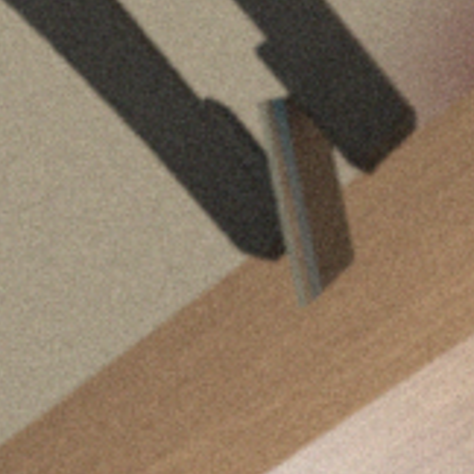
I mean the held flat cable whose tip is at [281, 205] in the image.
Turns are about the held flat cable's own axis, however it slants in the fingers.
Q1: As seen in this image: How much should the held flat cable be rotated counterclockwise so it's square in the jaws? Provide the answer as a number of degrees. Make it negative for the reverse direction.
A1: +31
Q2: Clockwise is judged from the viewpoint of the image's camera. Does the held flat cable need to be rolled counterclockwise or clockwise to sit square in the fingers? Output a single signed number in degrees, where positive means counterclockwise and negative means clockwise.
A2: +31
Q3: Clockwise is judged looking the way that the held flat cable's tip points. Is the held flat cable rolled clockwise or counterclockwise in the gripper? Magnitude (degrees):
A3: 31° counterclockwise
